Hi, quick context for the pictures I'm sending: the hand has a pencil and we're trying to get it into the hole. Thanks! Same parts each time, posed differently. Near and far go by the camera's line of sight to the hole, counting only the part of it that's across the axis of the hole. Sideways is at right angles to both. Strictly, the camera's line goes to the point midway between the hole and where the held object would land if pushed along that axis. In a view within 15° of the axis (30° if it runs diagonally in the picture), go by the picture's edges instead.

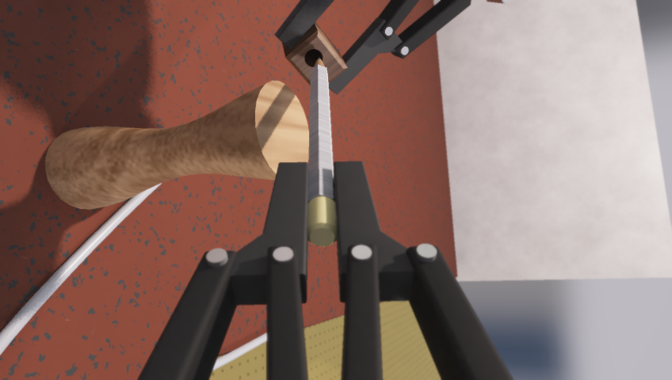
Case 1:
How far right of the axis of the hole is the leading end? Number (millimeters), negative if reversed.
3
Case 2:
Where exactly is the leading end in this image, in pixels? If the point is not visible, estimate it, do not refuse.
[319, 57]
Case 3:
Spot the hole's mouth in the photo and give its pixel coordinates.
[313, 58]

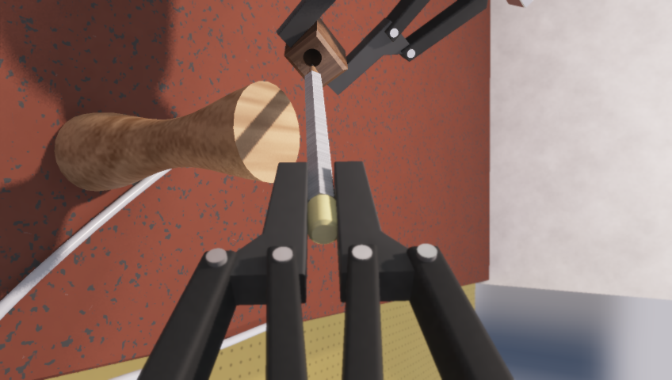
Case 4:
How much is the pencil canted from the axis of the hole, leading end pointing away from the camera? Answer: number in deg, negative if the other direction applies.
2
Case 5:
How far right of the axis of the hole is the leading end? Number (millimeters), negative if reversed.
0
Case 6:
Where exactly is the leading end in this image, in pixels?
[312, 64]
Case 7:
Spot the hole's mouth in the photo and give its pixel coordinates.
[312, 57]

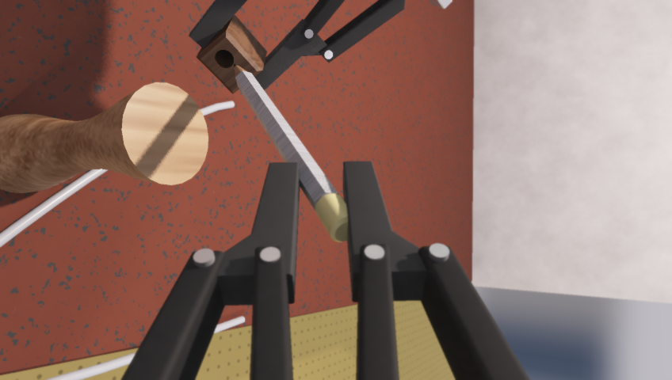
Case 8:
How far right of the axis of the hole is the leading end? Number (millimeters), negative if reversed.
5
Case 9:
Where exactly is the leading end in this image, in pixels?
[234, 64]
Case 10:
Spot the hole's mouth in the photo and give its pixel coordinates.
[224, 59]

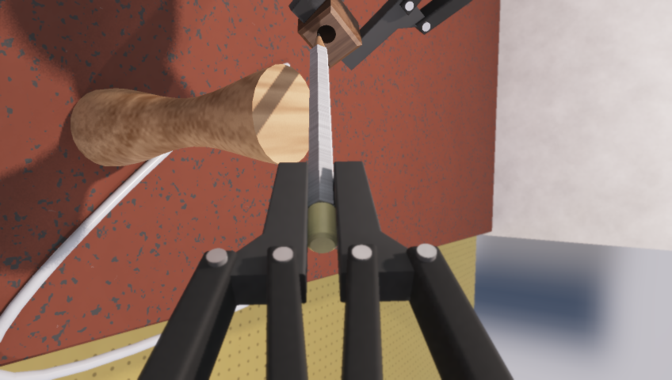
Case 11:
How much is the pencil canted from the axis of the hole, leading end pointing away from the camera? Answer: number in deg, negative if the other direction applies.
0
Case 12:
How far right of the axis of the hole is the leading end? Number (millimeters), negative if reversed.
-4
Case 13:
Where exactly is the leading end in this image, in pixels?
[318, 34]
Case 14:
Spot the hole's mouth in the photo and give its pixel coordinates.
[326, 34]

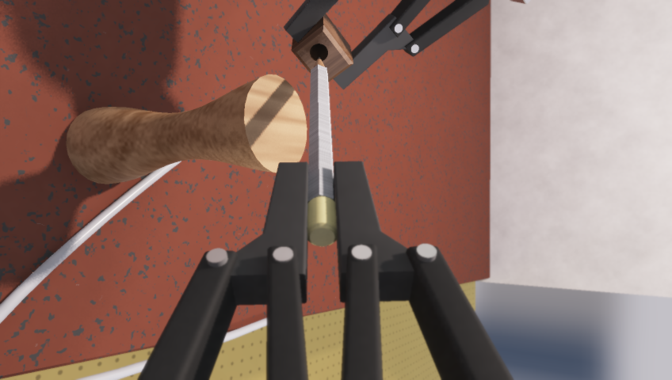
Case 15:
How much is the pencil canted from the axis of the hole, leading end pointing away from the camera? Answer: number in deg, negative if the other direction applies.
0
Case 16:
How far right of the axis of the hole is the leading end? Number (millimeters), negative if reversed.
0
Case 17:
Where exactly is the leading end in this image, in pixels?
[319, 57]
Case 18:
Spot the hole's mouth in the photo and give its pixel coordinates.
[318, 52]

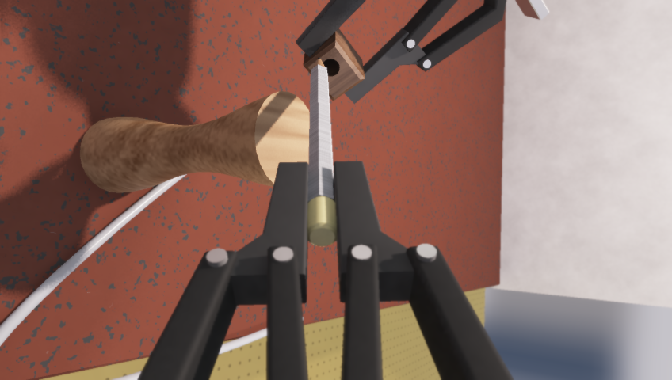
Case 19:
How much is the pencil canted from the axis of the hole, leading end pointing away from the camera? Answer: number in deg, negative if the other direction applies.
0
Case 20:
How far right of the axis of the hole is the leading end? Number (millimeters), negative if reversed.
-6
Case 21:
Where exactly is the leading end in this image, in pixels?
[319, 57]
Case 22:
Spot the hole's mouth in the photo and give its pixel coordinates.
[330, 67]
